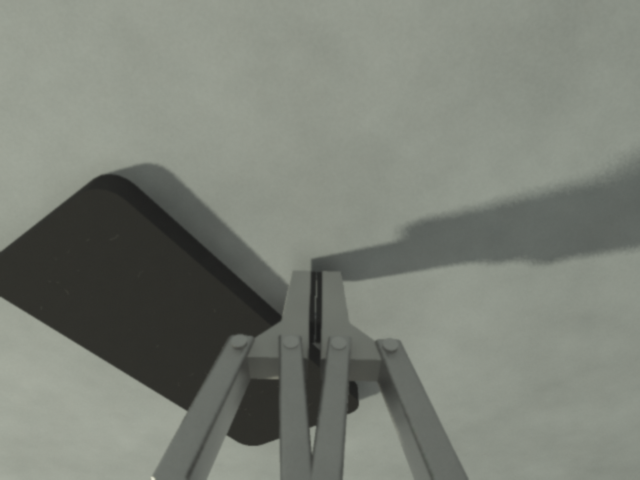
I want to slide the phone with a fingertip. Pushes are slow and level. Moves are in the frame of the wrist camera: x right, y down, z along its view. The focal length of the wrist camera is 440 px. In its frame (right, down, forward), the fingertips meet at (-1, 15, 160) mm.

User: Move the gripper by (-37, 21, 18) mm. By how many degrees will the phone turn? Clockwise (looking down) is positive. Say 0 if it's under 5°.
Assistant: 0

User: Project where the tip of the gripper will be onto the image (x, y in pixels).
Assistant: (224, 330)

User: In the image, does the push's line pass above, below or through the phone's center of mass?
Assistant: Through it
